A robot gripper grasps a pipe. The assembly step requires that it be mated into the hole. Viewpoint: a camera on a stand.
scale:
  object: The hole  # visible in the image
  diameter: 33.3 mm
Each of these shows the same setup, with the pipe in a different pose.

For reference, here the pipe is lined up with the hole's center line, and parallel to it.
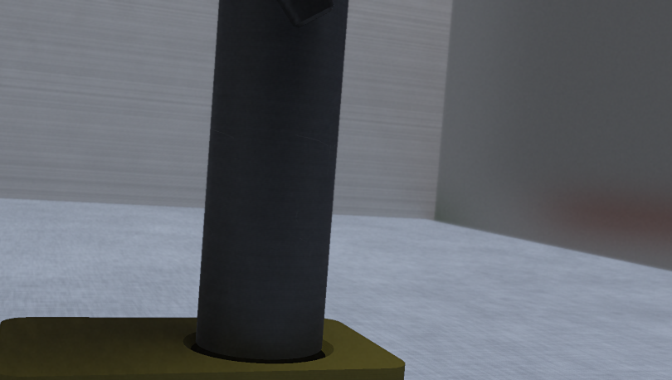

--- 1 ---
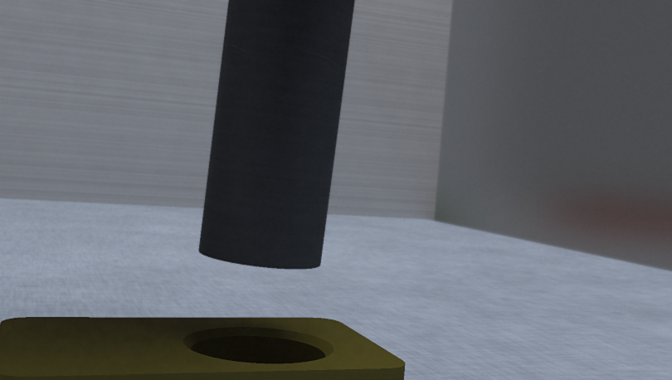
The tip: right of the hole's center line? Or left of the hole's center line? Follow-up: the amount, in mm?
left, 1.4 mm
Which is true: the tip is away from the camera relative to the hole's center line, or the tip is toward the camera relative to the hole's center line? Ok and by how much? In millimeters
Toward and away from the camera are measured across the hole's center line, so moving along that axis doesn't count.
away, 7.3 mm
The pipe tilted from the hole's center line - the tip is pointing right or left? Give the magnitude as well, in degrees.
left, 3°
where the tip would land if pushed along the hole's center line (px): (254, 336)
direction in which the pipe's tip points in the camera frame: [-0.13, 0.99, 0.06]

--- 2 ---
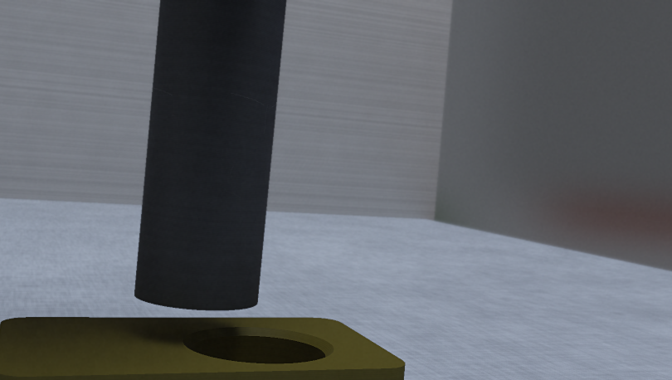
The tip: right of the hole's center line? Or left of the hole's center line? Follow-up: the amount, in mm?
left, 16.3 mm
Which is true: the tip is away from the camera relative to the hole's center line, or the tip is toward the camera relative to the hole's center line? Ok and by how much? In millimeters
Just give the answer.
away, 8.7 mm
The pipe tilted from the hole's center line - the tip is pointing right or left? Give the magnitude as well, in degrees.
left, 1°
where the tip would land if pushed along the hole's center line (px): (194, 332)
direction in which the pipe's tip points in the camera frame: [-0.10, 0.99, 0.05]

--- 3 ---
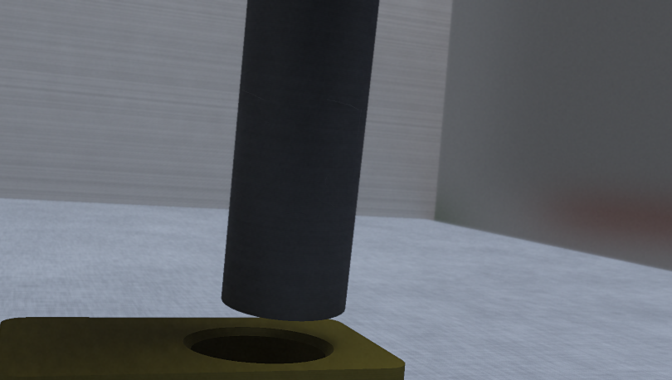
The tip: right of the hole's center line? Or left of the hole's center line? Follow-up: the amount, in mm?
right, 5.3 mm
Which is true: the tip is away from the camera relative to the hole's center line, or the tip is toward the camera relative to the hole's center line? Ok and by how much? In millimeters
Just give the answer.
away, 2.7 mm
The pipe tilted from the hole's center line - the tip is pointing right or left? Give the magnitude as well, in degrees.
left, 1°
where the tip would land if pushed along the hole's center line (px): (280, 342)
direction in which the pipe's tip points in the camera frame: [-0.11, 0.98, 0.14]

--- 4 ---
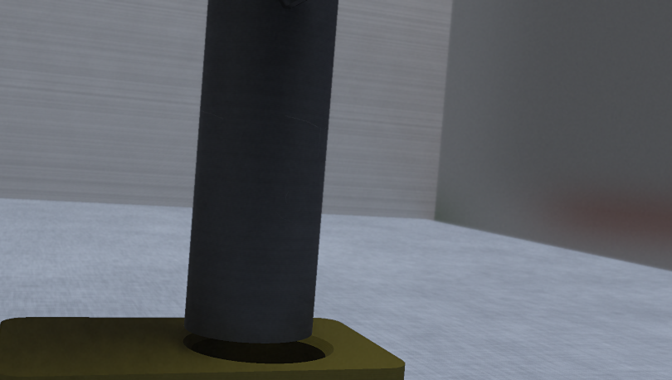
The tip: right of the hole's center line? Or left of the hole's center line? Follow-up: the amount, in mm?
left, 2.9 mm
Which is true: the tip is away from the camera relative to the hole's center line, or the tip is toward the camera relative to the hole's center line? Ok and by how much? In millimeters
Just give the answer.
toward, 1.9 mm
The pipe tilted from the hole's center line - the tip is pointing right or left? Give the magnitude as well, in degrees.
0°
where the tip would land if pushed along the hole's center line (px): (247, 344)
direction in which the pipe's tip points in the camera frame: [-0.08, 1.00, 0.04]

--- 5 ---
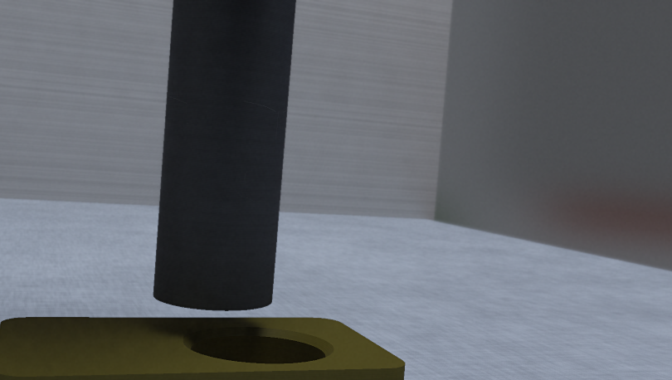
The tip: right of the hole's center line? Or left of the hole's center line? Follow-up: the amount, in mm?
left, 12.5 mm
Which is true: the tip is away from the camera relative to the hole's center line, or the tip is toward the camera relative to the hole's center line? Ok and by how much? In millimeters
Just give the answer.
away, 15.5 mm
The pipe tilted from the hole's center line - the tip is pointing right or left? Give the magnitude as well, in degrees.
0°
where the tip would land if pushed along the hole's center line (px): (211, 327)
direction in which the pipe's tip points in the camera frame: [-0.08, 0.99, 0.07]

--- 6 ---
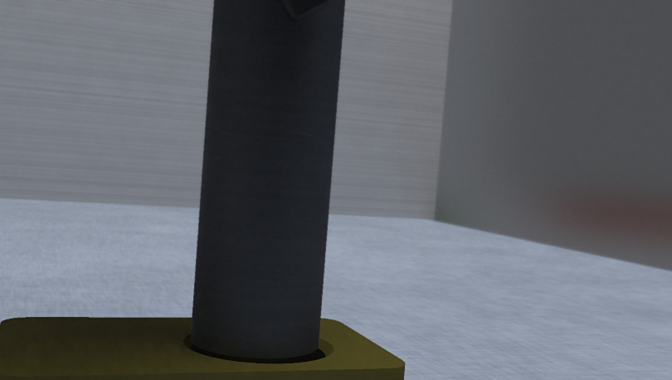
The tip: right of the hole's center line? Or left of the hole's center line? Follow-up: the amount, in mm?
left, 1.1 mm
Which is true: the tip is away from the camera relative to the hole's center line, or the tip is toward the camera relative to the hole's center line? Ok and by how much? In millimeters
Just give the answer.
toward, 2.2 mm
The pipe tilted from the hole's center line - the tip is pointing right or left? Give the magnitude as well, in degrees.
0°
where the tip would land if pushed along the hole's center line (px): (254, 345)
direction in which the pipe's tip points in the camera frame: [-0.08, 1.00, 0.05]

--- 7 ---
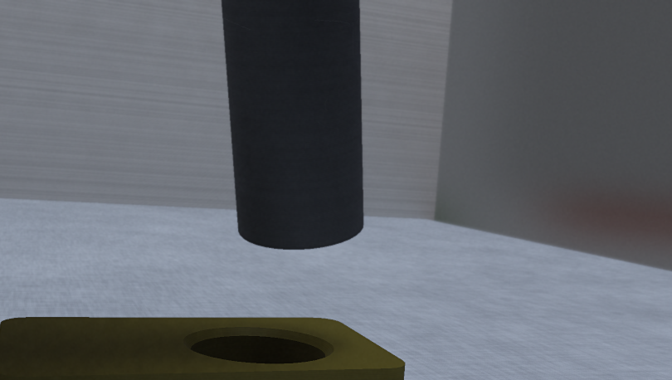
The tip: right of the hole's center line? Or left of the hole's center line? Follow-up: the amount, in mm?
right, 8.2 mm
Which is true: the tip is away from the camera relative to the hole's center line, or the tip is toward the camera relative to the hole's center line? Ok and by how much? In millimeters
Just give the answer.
away, 1.5 mm
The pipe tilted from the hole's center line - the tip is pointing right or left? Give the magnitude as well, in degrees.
right, 7°
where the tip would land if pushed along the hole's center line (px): (292, 344)
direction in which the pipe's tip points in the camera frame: [0.03, 0.94, 0.33]
